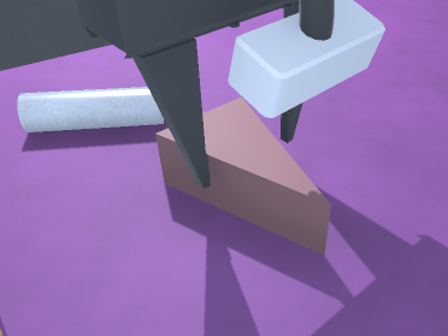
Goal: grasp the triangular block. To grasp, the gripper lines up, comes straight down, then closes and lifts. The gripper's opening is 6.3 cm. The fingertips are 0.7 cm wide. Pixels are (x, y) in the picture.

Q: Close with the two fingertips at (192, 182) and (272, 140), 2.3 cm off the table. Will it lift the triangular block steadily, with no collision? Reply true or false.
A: true
